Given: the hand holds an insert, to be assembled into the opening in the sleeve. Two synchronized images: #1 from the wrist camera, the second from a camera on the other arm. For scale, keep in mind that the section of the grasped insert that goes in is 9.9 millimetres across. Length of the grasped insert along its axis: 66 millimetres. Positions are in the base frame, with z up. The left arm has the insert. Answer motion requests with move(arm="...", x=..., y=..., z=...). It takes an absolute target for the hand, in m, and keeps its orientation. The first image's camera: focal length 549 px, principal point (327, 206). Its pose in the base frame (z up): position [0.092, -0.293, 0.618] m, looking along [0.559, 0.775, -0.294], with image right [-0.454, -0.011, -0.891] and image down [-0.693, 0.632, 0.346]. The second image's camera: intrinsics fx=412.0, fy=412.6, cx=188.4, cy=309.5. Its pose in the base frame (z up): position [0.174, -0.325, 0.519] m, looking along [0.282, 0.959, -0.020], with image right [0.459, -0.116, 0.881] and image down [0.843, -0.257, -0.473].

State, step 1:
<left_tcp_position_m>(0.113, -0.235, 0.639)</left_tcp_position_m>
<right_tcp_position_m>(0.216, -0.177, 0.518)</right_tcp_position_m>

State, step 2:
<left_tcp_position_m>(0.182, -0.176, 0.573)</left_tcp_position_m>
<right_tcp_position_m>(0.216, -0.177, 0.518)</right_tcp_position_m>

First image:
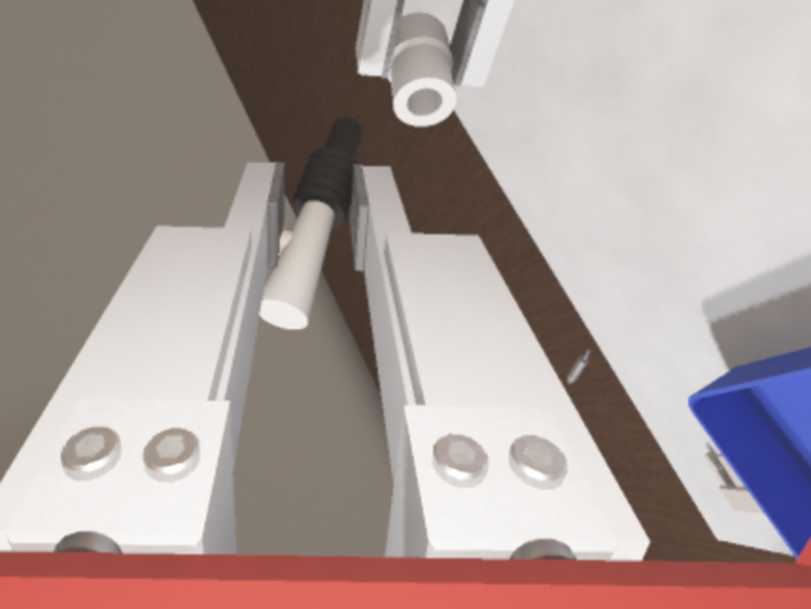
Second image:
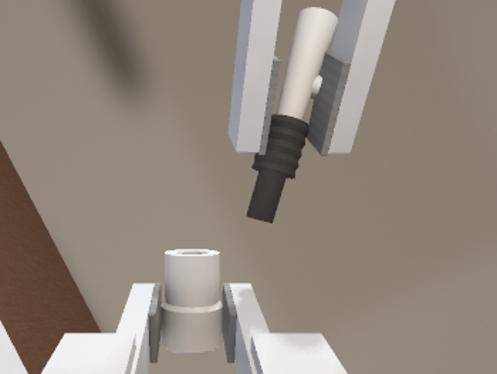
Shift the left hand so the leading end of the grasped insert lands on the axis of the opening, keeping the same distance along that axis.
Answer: move(arm="left", x=0.171, y=-0.178, z=0.551)
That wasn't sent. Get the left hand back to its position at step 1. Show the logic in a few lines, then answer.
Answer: Now at (0.182, -0.176, 0.573)
Move by (-0.069, -0.059, 0.066)
x: 0.182 - 0.069 = 0.113
y: -0.176 - 0.059 = -0.235
z: 0.573 + 0.066 = 0.639
=> move(arm="left", x=0.113, y=-0.235, z=0.639)
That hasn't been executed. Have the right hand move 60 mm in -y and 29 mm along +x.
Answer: move(arm="right", x=0.245, y=-0.237, z=0.518)
